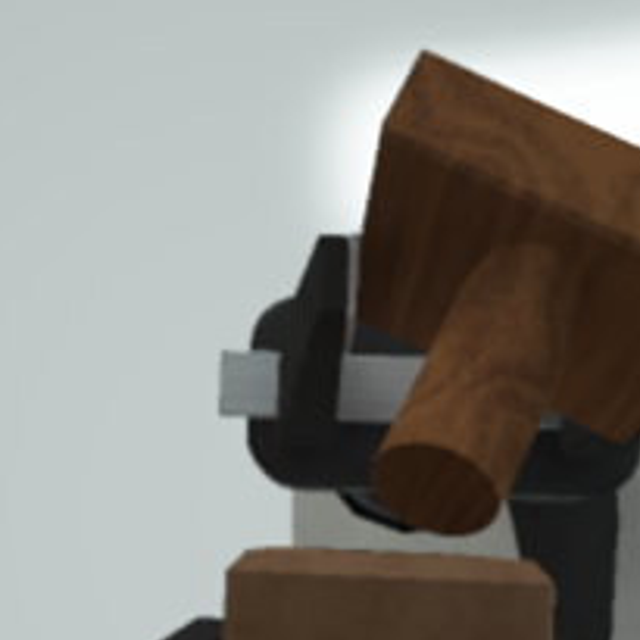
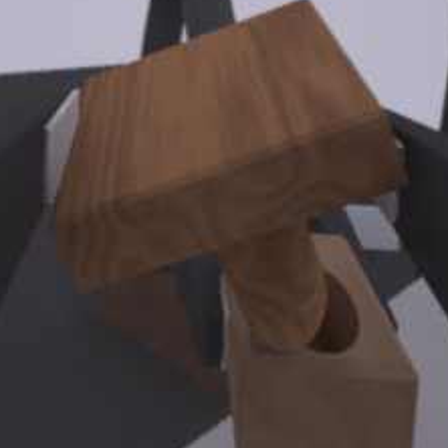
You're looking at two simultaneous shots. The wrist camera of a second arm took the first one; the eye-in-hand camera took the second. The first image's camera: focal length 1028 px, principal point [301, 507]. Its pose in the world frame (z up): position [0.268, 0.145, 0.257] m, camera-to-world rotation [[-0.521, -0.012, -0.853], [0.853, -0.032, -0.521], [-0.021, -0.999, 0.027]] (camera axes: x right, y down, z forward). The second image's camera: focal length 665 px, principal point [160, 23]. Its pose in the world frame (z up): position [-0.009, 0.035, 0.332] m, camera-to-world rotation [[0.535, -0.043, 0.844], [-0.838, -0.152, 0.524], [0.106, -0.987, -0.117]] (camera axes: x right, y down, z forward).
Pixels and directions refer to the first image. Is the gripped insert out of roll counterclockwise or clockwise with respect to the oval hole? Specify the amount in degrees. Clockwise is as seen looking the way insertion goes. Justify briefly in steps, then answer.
Across its leading end, its midline runs from [372, 465] to [491, 523]
Matched to the oval hole, that would run from [372, 465] to [491, 523]
So it's rolled about 0°
Answer: 0°

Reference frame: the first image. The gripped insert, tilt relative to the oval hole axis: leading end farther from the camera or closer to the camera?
Closer

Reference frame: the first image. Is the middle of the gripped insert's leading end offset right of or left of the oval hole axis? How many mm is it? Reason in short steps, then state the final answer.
Leading end at [431, 494], oval hole at [372, 551]
Gap along the axis ≈ 8.9 mm
Pushed straight in, it lands at [429, 553]
Its miss has a component of 57.0 px right
Scale that way ≈ 6.88 px/mm
Offset = 57.0 / 6.88 = 8.3 mm
Answer: Right, 8.3 mm

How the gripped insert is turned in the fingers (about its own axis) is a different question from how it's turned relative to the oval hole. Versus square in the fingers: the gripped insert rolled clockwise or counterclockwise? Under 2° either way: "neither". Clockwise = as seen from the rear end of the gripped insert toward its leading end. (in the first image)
Counterclockwise

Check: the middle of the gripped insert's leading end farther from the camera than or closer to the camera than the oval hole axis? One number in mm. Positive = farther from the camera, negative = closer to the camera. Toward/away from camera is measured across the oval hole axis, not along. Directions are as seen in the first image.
7.4
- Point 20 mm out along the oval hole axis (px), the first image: [378, 412]
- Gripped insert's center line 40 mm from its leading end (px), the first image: [535, 278]
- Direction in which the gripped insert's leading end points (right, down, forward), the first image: [-0.44, 0.86, -0.25]
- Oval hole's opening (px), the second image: [310, 300]
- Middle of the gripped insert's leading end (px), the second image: [278, 275]
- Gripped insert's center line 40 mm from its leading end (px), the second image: [215, 126]
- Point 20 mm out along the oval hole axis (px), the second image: [316, 217]
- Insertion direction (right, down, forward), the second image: [-0.04, 0.99, 0.12]
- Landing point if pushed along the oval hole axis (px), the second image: [275, 313]

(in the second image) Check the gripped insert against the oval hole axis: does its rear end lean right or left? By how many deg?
Left, 21°

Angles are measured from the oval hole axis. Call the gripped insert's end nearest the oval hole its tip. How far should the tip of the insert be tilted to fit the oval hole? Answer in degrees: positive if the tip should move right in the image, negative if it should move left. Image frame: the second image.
-21°
